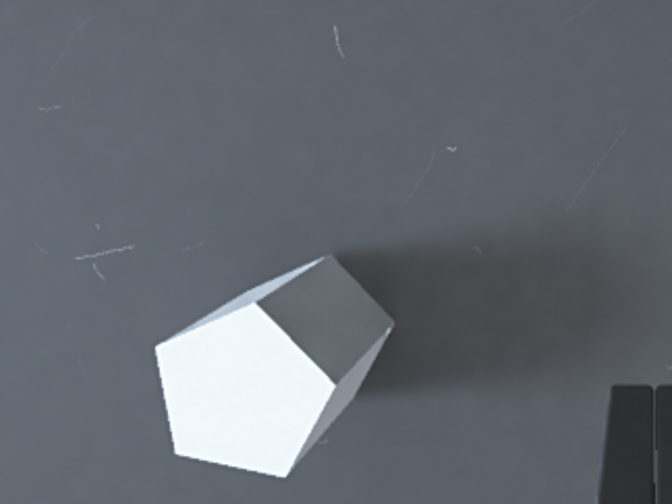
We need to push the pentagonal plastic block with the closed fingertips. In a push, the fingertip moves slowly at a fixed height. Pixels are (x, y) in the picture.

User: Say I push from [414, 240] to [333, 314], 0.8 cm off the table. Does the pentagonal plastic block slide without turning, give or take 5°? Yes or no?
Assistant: Yes
